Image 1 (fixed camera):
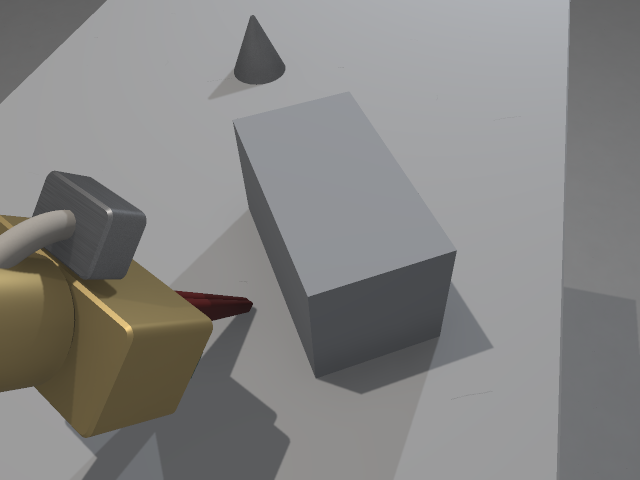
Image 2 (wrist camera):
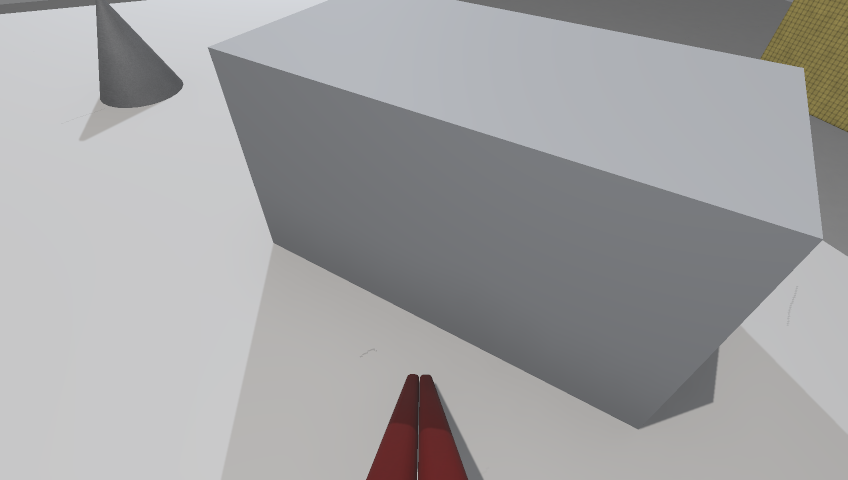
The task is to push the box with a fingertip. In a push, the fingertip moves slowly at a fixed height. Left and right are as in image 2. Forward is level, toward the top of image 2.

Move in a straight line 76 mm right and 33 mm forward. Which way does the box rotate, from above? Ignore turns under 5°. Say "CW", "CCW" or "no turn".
CCW

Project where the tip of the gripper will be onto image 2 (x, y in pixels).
(601, 310)

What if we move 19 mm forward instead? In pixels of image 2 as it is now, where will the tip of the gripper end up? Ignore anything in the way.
(419, 338)

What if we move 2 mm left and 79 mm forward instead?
(417, 232)

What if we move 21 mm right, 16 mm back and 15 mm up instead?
(488, 411)
